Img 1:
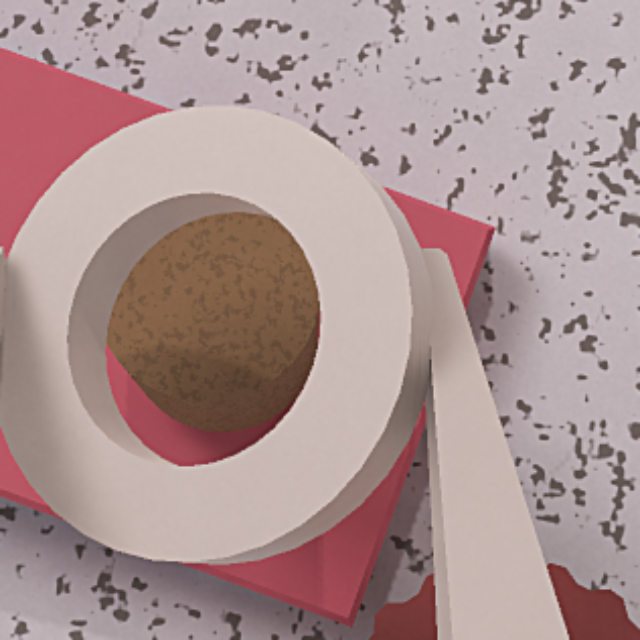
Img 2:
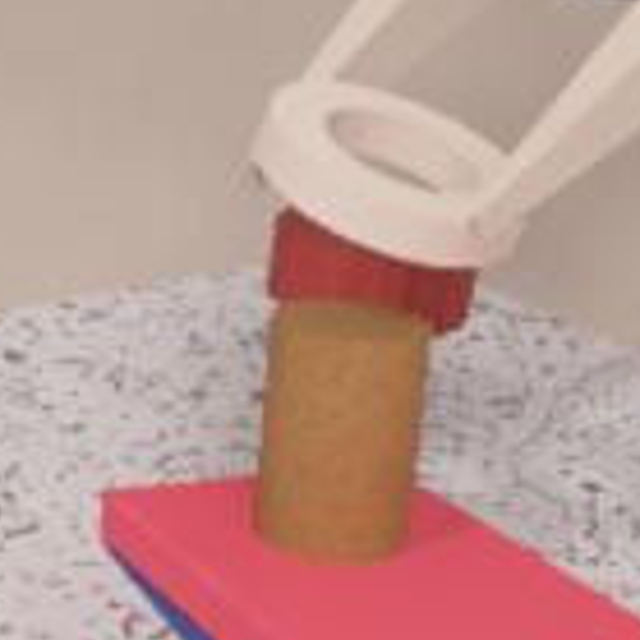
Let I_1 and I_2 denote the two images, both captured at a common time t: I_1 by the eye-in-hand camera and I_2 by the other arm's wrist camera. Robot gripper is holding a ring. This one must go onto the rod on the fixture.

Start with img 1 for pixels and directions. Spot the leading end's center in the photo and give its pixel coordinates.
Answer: x=224, y=340

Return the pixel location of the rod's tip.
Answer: x=207, y=288

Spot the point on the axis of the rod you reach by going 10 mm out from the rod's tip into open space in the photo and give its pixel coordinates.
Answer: x=201, y=271

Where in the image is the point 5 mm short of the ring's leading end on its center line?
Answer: x=202, y=332

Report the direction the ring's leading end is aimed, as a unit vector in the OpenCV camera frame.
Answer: [0.33, 0.20, 0.92]

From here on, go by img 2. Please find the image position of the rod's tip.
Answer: x=352, y=319

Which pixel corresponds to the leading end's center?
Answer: x=383, y=192

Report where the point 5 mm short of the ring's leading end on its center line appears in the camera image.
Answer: x=395, y=164

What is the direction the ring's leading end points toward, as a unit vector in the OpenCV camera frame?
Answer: [-0.32, 0.80, 0.50]

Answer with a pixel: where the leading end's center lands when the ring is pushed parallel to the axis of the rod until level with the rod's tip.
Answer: x=371, y=308

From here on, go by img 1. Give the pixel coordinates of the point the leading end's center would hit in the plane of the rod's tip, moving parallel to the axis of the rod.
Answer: x=232, y=366

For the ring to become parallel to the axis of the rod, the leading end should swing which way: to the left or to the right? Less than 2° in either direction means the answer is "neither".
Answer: left

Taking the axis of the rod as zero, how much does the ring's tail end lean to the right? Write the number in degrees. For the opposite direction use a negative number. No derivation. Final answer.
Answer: -21

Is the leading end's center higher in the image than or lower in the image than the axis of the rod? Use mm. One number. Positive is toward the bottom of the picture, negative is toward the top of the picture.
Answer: 8.6

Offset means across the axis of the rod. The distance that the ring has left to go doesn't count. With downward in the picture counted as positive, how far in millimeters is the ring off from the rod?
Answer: +8.6 mm

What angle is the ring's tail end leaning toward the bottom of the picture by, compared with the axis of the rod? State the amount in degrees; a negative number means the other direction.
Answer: -1

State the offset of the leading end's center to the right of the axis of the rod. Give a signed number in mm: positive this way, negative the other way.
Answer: 2.9

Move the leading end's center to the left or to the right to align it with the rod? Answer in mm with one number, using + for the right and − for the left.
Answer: -2.9
